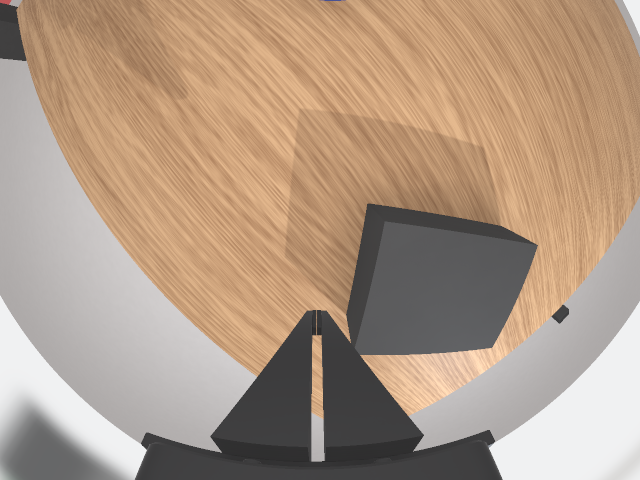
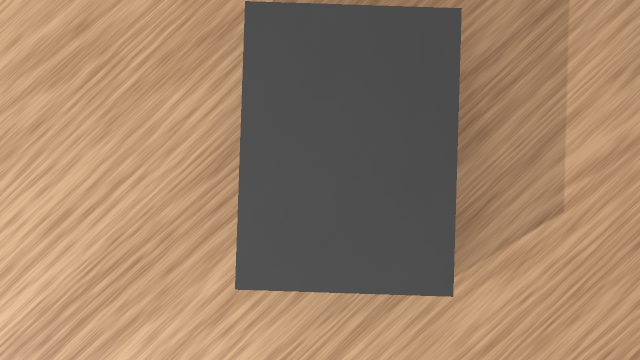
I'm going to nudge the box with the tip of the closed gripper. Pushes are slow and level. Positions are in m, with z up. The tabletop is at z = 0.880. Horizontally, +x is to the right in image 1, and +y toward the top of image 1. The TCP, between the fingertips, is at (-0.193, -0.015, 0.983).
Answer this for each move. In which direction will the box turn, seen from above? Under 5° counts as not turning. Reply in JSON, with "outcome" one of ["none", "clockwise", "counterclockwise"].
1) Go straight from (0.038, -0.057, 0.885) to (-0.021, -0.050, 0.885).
{"outcome": "none"}
